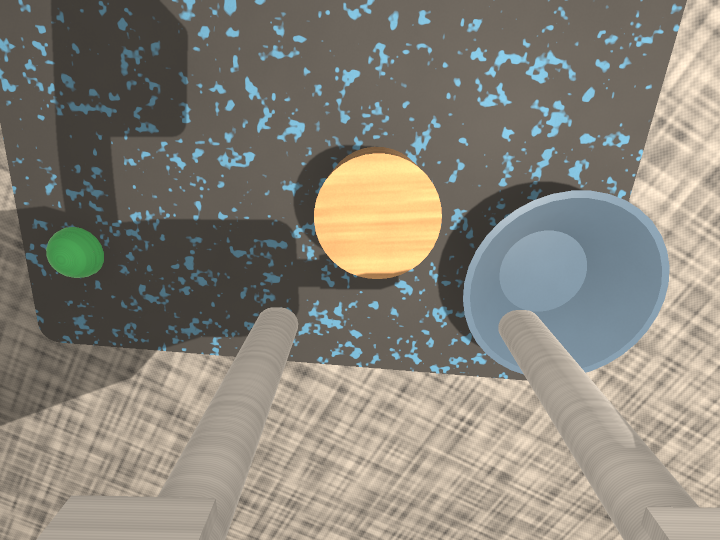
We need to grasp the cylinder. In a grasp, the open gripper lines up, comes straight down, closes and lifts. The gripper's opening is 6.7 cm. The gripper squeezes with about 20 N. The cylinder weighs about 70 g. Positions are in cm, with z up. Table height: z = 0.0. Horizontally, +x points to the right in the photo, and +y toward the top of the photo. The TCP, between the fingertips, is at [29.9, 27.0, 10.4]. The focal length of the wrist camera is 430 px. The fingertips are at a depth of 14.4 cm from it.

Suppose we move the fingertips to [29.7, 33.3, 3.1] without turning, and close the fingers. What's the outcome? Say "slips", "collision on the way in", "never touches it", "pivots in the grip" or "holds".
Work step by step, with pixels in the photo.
Open fingertips: [312, 122] and [463, 123]
Their height above the table: 3.1 cm
Way in: clear.
Between the pads: nothing. They close 0.6 cm to the side of it.
Answer: never touches it

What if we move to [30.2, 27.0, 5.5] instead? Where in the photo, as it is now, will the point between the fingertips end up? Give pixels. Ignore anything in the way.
[397, 275]

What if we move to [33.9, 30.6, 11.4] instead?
[543, 226]

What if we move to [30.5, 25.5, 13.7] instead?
[426, 427]

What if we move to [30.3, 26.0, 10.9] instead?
[410, 358]

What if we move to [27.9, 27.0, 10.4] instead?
[338, 324]

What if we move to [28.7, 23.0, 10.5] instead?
[363, 424]

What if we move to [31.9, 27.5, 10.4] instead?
[460, 309]

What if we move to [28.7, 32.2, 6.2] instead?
[363, 152]
